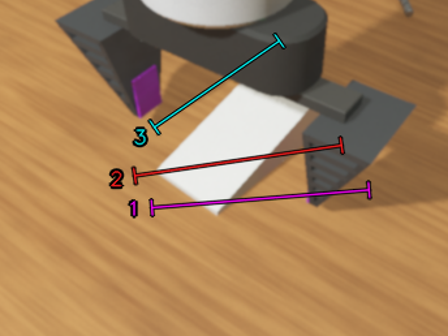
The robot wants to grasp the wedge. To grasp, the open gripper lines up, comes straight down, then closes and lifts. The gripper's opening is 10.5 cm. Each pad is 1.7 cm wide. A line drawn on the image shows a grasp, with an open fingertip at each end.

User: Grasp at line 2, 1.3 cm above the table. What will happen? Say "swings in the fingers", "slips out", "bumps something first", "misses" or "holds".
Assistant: slips out
